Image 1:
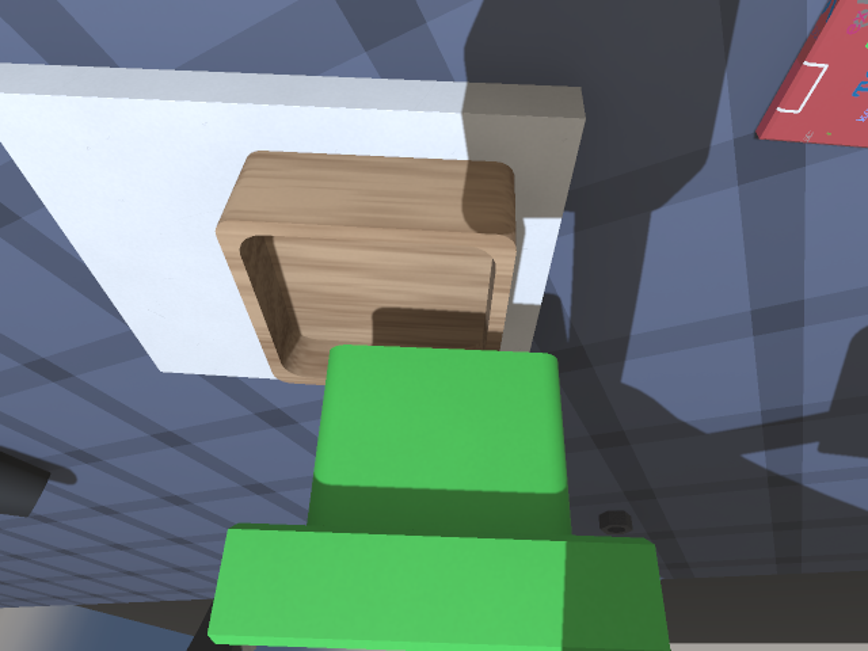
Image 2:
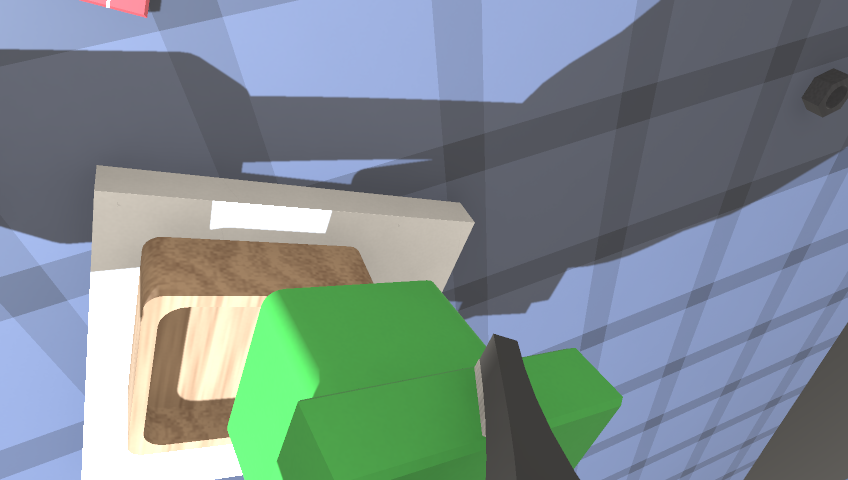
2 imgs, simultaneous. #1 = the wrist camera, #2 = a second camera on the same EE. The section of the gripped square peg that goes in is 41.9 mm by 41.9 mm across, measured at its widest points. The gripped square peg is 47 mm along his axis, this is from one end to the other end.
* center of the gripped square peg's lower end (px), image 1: [439, 393]
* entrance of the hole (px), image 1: [374, 322]
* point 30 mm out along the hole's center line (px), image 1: [350, 464]
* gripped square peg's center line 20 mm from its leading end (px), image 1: [437, 489]
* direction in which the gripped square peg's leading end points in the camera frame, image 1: [0.03, -0.88, 0.48]
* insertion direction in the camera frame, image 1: [0.07, -0.79, 0.61]
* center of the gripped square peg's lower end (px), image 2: [334, 356]
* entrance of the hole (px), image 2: [256, 377]
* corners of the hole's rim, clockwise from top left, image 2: [160, 307], [371, 306], [324, 426], [141, 447]
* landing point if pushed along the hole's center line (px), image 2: [327, 334]
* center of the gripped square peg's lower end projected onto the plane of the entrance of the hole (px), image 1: [441, 365]
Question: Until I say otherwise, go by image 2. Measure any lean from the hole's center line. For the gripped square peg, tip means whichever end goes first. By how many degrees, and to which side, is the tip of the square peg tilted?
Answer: 9° to the left
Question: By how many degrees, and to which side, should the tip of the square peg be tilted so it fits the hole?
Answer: 9° to the right
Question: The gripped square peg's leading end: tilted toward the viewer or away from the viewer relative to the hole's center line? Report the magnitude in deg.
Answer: 1° toward
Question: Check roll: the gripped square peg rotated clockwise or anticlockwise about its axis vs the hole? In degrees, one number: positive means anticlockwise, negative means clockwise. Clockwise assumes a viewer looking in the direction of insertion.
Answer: -2
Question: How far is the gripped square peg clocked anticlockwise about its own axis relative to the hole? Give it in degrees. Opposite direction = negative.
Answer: -2
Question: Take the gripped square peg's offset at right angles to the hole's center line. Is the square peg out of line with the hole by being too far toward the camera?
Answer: Yes
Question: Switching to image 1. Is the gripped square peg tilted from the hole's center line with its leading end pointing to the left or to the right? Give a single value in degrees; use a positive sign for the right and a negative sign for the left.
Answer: -3
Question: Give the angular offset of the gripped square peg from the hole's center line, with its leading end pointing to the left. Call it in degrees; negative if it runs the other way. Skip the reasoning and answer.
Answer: 3
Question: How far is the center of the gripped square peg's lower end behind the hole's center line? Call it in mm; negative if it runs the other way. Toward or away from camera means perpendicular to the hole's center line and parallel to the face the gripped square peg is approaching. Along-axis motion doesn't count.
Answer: 12.6
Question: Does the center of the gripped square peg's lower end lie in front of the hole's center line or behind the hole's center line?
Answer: behind
